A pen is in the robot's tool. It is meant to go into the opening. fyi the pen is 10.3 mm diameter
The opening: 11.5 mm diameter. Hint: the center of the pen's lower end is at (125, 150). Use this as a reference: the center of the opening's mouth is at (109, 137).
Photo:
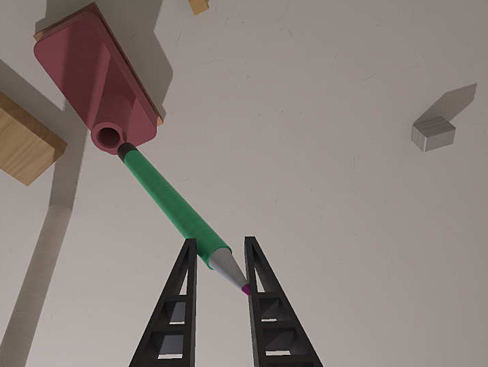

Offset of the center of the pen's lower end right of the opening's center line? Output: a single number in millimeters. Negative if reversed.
10
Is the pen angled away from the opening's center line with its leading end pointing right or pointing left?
Left
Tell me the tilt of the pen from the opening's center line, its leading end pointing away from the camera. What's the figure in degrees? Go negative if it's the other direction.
14
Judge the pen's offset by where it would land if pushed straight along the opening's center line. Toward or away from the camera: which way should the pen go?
Toward the camera
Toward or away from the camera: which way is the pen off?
Away from the camera
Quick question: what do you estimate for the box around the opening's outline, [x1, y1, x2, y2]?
[97, 128, 119, 147]
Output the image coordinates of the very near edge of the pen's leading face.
(126, 143)
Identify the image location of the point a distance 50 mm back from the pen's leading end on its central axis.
(162, 192)
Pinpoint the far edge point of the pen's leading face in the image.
(125, 157)
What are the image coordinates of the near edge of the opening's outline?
(110, 128)
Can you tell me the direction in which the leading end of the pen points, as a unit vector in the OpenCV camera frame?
[-0.50, -0.51, 0.70]
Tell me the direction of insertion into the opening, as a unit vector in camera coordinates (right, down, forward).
[-0.11, -0.67, 0.74]
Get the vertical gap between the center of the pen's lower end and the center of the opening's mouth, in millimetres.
3 mm
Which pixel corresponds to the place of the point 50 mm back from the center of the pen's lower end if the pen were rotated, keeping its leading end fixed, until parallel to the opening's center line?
(117, 209)
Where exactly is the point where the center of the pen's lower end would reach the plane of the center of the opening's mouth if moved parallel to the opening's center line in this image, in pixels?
(126, 148)
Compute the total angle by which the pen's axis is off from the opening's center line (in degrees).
25°
